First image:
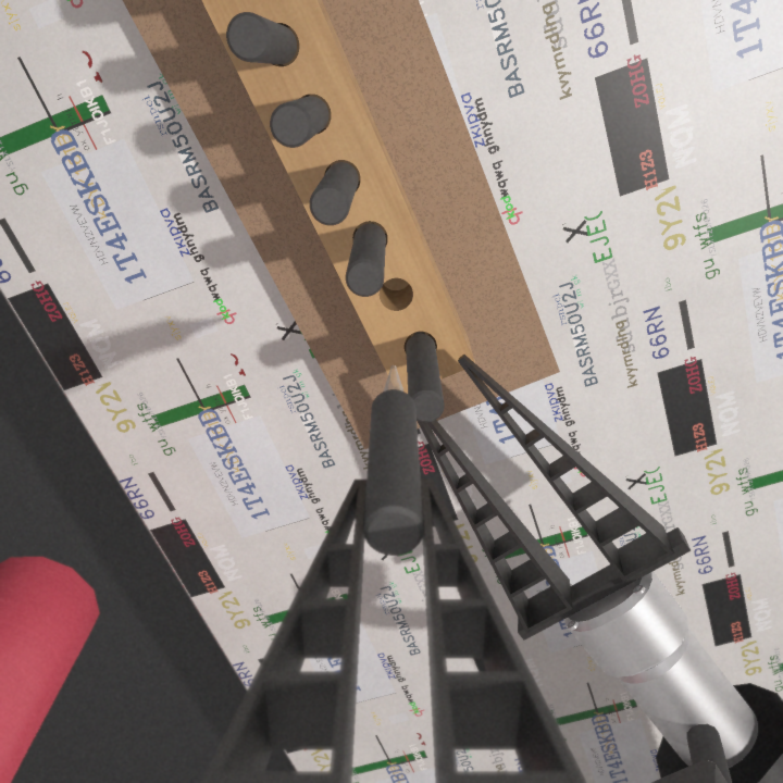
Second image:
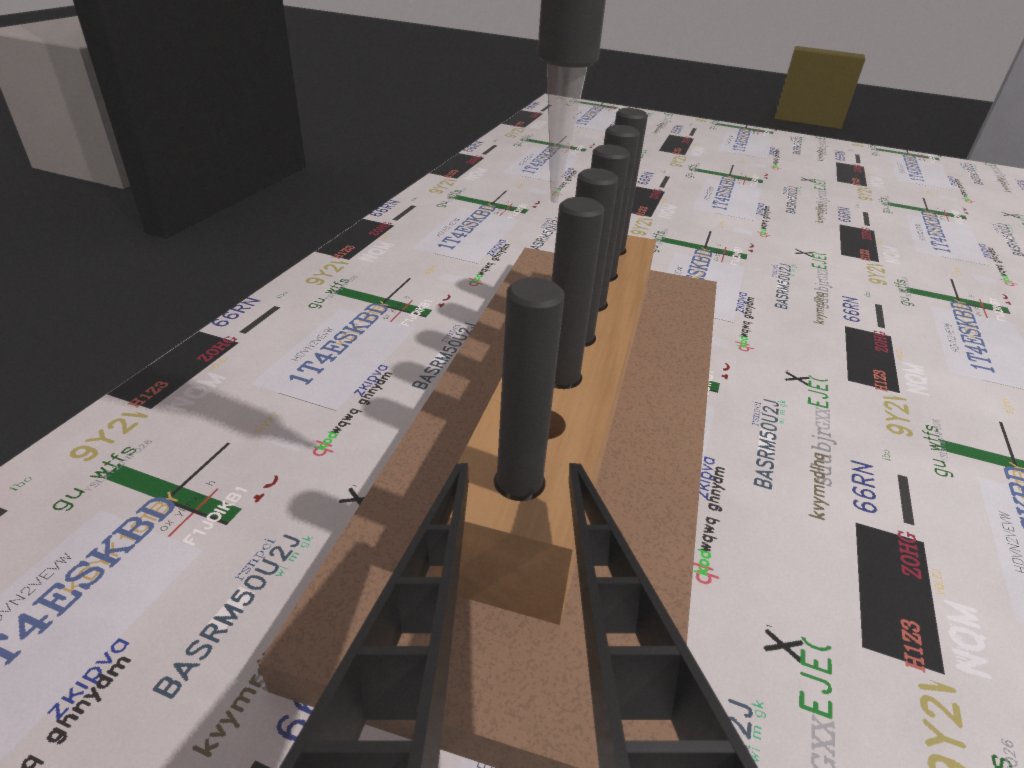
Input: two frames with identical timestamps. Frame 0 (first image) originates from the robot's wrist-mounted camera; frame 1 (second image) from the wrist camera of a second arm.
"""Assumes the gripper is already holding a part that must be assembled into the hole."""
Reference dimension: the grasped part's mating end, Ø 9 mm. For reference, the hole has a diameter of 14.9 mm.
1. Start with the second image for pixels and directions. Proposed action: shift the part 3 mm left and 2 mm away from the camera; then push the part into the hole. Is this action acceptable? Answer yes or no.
No. That move goes the wrong way. Shift the part 3 mm right and 2 mm away from the camera. Then guide it straight in.
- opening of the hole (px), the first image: [396, 294]
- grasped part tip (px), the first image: [393, 367]
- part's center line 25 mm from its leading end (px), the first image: [393, 398]
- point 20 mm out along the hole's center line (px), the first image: [396, 308]
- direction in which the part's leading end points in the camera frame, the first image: [0.00, -0.42, 0.91]
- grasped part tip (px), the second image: [554, 201]
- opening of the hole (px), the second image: [542, 423]
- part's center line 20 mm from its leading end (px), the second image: [562, 116]
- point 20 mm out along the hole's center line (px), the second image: [547, 373]
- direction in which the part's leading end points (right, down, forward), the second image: [-0.06, 0.79, 0.61]
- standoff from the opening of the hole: 74 mm
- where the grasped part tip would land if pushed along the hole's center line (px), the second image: [532, 427]
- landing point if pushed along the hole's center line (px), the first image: [393, 302]
